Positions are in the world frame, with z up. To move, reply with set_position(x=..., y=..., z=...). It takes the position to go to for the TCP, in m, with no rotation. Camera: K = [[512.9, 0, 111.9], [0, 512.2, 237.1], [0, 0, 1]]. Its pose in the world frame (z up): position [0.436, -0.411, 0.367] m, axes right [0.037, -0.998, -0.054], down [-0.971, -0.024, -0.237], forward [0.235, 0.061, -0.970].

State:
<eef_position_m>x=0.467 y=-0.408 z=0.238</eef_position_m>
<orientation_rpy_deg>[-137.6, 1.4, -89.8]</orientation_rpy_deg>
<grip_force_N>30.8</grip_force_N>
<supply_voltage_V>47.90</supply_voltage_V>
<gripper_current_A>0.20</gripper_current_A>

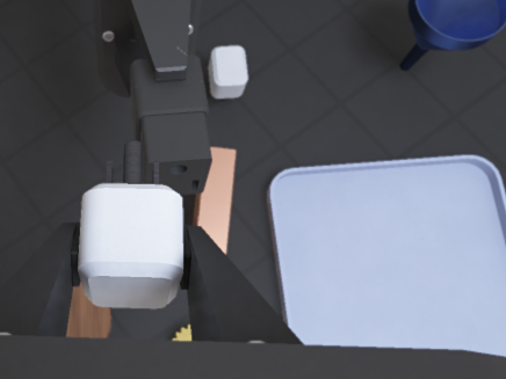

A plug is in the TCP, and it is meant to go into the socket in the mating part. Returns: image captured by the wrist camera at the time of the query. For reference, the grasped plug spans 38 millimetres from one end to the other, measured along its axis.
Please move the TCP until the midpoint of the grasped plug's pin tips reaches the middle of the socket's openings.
set_position(x=0.470, y=-0.421, z=0.213)
